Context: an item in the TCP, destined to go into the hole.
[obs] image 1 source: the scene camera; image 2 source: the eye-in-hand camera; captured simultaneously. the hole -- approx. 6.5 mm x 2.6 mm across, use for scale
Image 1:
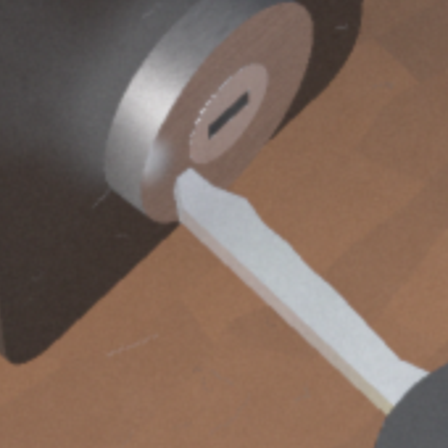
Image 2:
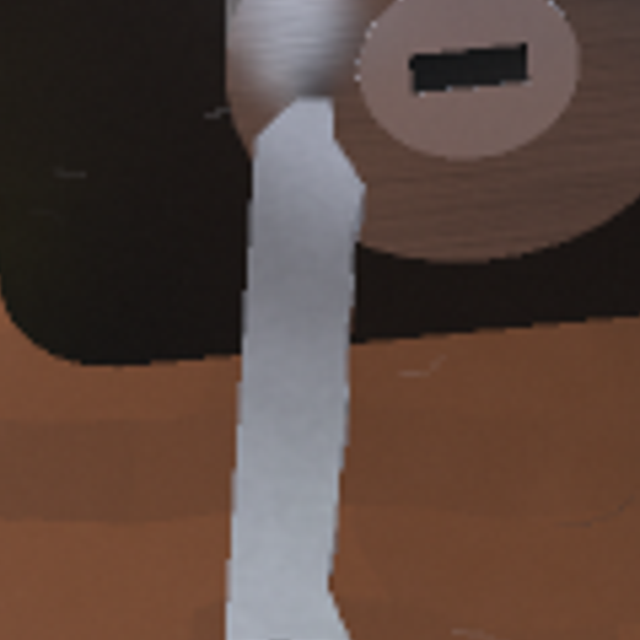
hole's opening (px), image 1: [228, 114]
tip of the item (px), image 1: [182, 179]
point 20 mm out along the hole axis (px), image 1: [379, 221]
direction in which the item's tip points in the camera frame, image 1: [-0.69, -0.65, 0.32]
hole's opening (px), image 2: [468, 68]
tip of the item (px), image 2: [314, 114]
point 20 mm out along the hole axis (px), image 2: [514, 329]
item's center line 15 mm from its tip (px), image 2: [308, 336]
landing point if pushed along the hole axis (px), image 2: [313, 99]
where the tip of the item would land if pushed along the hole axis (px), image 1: [172, 171]

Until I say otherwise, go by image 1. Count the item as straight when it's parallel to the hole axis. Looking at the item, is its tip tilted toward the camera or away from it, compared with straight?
toward

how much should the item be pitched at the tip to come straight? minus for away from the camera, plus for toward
-4°

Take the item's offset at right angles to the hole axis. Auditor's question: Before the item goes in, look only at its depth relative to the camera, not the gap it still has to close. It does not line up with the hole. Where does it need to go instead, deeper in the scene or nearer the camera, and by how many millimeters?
Deeper in the scene, 3.2 mm

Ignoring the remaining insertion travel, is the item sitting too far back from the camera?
No.

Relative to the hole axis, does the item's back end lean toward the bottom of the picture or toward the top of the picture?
down

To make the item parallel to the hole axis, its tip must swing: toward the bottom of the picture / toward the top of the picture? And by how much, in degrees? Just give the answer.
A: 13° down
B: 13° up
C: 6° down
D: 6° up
C

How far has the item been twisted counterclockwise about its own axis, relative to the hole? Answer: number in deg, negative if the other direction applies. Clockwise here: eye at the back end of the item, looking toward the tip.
-7

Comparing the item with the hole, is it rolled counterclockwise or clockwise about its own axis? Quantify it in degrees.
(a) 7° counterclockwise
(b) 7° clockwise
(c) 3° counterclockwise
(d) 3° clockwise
b

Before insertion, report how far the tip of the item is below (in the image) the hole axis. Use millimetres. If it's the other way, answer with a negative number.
8.2

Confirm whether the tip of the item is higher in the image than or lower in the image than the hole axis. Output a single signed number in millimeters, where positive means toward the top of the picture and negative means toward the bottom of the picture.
-8.2

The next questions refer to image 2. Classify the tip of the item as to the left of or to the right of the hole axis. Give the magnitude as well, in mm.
left, 8.7 mm

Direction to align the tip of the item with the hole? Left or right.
right
